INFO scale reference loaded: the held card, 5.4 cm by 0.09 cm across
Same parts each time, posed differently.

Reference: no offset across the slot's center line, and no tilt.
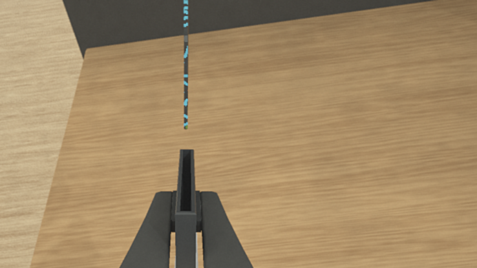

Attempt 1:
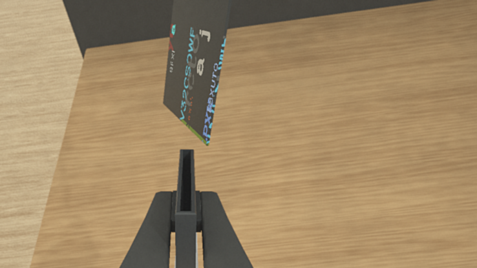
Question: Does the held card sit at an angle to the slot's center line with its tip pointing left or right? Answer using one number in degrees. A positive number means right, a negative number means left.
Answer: -7
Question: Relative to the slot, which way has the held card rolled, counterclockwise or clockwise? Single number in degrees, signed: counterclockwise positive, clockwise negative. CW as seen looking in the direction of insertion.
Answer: +18
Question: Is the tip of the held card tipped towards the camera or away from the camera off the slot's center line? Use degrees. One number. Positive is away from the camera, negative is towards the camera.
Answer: +2
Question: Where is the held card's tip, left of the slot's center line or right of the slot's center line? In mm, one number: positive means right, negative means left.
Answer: -1.4
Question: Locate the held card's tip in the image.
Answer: [182, 121]

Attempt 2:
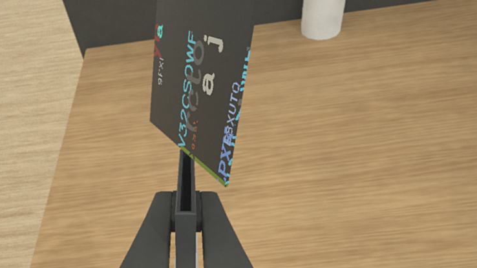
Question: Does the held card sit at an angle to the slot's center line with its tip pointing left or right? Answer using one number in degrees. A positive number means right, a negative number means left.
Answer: -6
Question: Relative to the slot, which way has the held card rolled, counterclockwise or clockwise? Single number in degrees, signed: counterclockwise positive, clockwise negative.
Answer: +25
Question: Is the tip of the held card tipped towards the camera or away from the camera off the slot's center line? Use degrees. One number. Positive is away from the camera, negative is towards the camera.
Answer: +3
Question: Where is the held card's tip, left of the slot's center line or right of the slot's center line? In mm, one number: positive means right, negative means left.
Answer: -1.5
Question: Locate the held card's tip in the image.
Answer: [181, 148]

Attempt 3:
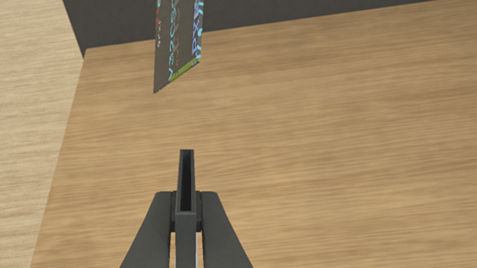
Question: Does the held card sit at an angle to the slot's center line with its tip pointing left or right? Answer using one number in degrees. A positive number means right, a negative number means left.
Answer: -3
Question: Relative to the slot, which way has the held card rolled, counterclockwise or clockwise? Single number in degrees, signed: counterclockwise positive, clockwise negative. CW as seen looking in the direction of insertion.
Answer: +15
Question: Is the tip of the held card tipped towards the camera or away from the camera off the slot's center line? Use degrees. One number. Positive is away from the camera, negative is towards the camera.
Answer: -18
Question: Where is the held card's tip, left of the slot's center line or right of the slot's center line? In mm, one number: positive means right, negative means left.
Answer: -4.5
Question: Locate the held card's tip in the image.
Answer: [171, 81]

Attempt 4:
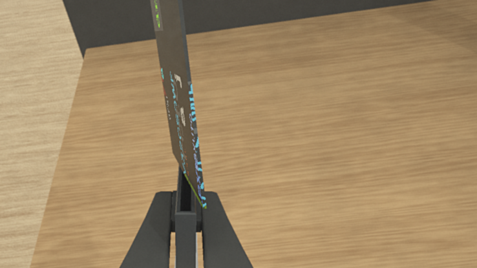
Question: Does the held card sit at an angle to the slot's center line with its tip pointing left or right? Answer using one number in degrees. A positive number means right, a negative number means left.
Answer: +7
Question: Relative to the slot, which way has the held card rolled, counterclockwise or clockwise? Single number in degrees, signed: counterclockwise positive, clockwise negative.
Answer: +11
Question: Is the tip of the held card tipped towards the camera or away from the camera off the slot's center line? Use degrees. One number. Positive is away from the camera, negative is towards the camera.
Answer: 0
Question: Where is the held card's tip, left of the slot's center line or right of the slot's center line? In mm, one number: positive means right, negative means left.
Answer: 0.0
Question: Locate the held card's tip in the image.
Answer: [186, 175]
